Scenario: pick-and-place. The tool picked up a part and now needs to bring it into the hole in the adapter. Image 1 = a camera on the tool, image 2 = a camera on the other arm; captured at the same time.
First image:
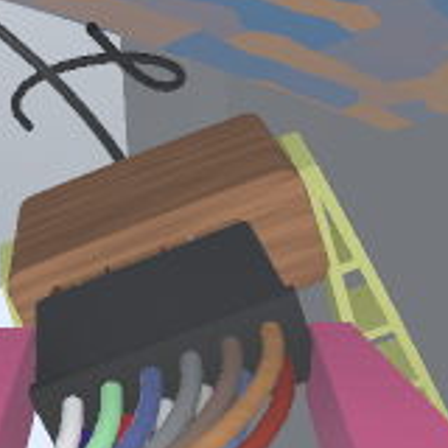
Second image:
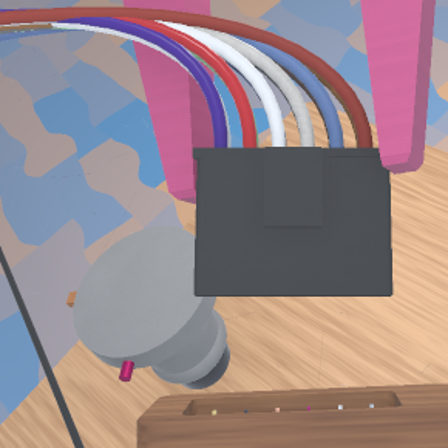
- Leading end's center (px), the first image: (154, 295)
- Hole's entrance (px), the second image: (292, 402)
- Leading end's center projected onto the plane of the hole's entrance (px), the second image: (297, 394)
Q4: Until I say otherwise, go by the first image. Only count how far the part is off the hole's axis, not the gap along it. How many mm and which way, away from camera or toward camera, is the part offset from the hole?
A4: 8 mm toward the camera.
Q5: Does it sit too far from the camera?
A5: No.
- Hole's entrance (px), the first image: (157, 285)
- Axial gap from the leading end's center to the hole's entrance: 19 mm
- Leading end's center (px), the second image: (293, 293)
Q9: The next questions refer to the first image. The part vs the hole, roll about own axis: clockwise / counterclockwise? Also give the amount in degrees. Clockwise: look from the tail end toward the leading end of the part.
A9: 1 deg clockwise
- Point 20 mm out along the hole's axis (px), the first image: (166, 335)
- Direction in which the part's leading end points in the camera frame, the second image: [0.00, 0.98, -0.19]
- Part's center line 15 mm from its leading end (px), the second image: (293, 219)
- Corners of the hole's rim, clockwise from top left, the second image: (192, 398), (393, 390), (403, 406), (180, 415)
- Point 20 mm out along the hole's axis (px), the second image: (288, 292)
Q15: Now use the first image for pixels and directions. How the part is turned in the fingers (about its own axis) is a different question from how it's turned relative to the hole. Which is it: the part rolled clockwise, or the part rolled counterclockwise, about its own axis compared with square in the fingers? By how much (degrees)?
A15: 19 deg counterclockwise
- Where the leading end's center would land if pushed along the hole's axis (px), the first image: (146, 250)
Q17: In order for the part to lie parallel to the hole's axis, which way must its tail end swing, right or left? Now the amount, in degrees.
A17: 2 deg left
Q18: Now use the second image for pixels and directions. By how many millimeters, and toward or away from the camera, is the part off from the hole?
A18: 8 mm away from the camera.
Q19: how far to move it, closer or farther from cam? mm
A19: closer, 8 mm
